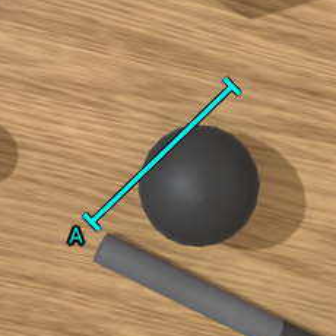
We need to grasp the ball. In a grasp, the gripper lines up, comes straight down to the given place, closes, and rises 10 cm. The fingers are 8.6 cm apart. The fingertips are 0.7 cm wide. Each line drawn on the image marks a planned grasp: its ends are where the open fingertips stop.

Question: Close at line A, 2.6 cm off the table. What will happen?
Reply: A finger catches its edge, and pushes it aside.
